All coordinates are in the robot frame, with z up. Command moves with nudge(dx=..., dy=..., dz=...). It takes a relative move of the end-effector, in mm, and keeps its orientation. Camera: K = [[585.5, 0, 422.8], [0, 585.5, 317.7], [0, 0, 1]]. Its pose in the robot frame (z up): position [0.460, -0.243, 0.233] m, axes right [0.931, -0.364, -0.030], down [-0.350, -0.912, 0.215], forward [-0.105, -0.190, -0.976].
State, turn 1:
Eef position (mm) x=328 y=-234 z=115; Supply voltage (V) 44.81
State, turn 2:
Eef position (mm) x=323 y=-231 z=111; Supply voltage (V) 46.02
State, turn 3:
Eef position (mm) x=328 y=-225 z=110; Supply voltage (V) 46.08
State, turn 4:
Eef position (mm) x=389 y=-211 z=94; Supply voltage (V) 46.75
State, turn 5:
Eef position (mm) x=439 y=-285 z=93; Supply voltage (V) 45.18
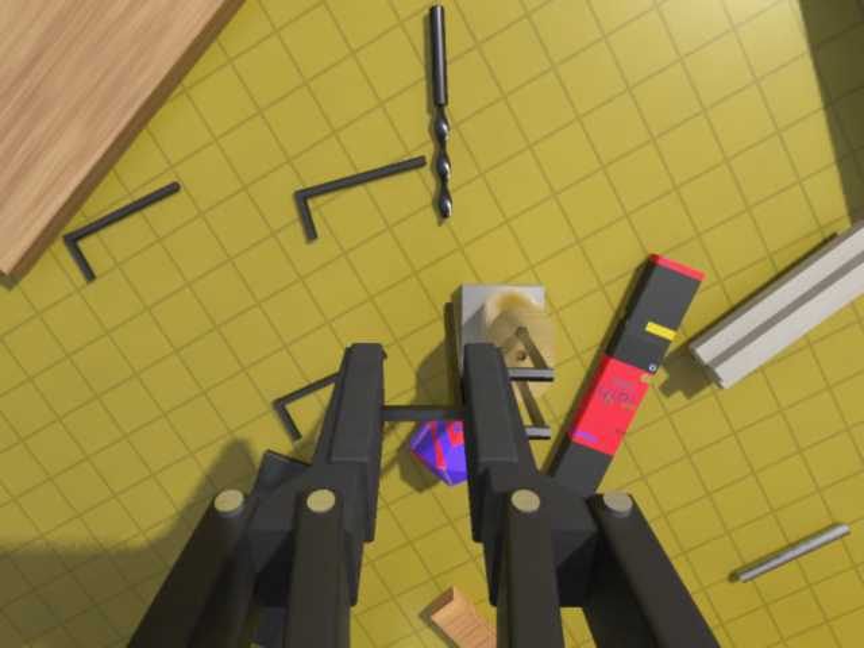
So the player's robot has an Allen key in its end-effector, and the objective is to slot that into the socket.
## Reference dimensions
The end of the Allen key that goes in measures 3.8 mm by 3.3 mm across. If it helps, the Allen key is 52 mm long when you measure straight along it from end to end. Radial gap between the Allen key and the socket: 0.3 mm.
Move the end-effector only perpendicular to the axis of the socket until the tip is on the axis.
nudge(dx=16, dy=-28, dz=0)
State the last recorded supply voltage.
45.18 V
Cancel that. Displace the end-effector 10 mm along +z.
nudge(dx=0, dy=0, dz=10)
